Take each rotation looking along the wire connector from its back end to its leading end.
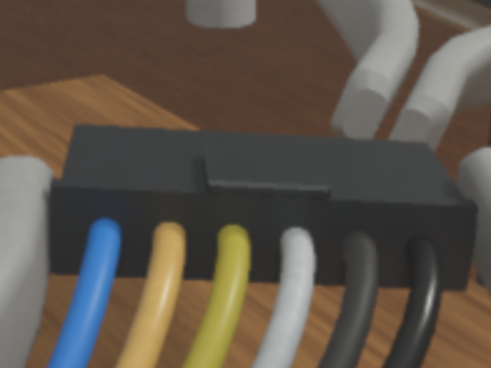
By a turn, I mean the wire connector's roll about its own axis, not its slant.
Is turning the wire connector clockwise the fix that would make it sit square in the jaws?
No
